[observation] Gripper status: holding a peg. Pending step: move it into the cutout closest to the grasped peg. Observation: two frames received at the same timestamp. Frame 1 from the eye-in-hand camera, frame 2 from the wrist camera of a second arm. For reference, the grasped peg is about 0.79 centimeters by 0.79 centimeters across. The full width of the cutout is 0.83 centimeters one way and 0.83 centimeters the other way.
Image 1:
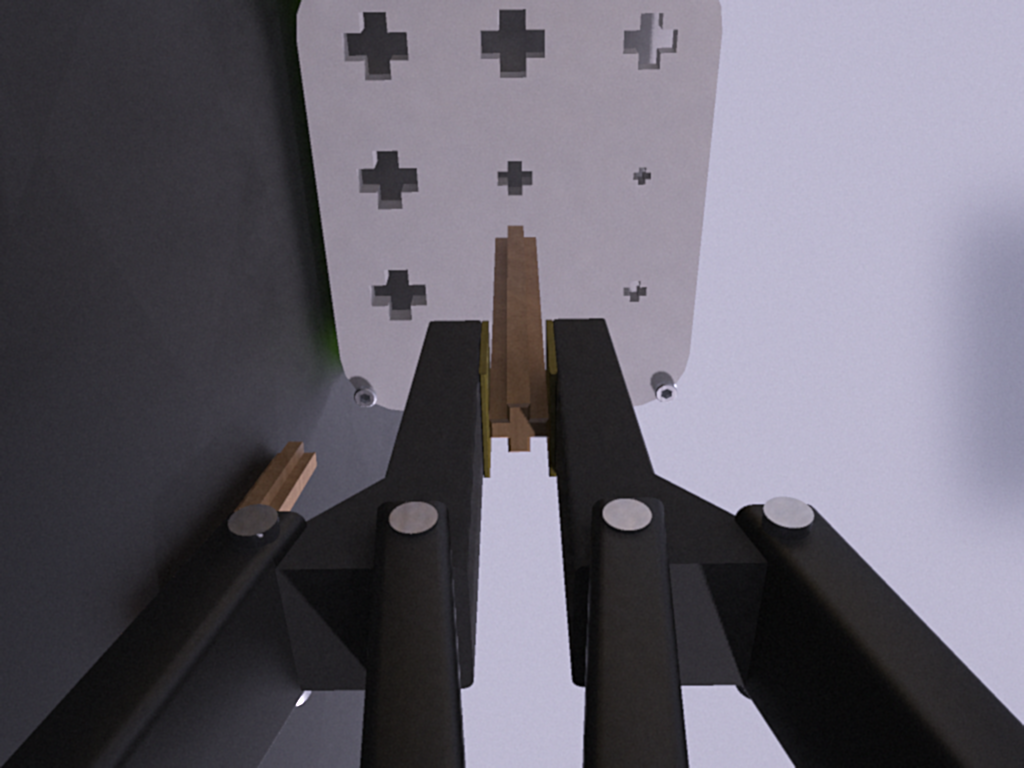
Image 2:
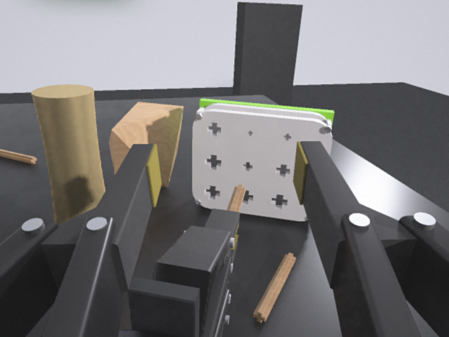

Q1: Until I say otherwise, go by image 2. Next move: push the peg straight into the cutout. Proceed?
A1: Yes. It's lined up and straight, so push it straight in.
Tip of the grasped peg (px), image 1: [515, 243]
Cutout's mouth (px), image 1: [514, 178]
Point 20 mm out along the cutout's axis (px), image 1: [515, 208]
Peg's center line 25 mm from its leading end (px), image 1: [516, 300]
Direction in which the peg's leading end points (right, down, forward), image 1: [0.00, -0.52, 0.85]
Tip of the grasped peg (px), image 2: [240, 188]
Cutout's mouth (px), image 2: [247, 166]
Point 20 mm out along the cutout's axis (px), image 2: [244, 177]
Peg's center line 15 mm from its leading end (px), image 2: [237, 198]
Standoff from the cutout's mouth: 40 mm
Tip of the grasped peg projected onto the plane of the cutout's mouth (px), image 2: [247, 166]
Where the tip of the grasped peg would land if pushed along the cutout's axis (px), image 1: [514, 178]
